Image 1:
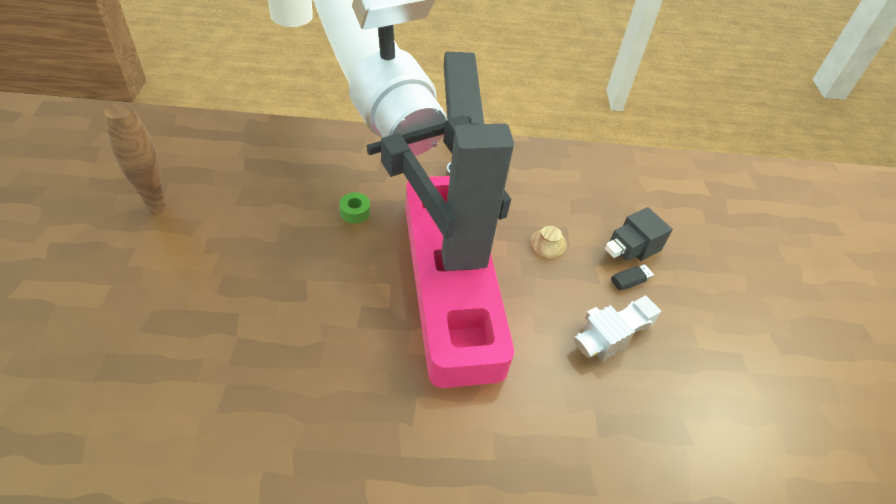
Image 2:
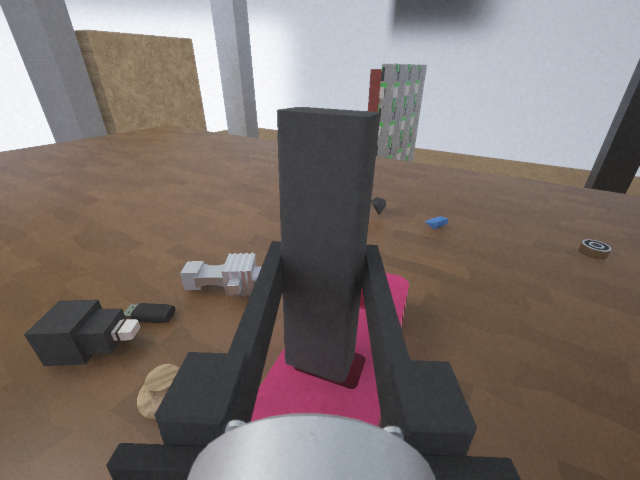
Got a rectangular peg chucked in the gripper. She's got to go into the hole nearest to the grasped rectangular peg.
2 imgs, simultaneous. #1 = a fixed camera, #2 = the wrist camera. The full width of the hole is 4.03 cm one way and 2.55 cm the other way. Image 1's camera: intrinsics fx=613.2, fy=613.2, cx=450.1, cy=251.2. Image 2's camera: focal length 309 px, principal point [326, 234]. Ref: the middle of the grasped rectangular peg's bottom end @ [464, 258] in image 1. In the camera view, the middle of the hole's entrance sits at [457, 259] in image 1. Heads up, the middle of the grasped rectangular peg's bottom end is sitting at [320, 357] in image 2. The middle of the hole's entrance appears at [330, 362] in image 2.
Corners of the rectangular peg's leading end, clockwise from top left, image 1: [440, 248], [483, 246], [488, 268], [444, 271]
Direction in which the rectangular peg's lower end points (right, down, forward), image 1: [-0.08, 0.61, 0.79]
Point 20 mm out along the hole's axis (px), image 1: [459, 244]
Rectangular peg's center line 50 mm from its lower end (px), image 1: [470, 221]

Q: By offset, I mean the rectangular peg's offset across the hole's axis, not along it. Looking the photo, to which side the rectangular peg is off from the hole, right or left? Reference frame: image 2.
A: Left

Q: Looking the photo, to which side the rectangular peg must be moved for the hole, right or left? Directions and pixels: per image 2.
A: Right

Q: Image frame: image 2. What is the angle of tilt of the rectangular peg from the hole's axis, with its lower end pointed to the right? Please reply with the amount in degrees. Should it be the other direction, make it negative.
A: -2

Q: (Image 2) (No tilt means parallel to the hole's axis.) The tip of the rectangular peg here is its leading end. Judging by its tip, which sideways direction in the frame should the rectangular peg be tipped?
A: Right

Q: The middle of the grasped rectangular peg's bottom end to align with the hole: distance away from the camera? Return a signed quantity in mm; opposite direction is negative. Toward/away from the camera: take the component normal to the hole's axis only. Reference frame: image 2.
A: -2.5

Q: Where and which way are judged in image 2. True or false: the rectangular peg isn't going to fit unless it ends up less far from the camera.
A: True
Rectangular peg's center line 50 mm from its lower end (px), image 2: [322, 292]

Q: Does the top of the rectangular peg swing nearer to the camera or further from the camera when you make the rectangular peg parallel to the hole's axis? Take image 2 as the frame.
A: Nearer

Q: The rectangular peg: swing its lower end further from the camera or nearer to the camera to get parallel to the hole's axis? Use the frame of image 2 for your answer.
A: Further
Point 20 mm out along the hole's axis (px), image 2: [330, 339]
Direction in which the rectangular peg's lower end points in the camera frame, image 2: [-0.04, 0.89, 0.45]
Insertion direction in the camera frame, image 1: [-0.08, 0.65, 0.76]
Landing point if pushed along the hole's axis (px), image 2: [320, 358]
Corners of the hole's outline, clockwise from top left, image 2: [308, 338], [366, 356], [355, 391], [291, 368]
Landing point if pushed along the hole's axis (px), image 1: [464, 259]

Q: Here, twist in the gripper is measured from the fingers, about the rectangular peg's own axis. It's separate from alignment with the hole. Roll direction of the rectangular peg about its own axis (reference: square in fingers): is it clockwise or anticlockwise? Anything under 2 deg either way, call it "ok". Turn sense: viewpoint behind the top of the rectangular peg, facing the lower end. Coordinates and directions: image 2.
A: Clockwise
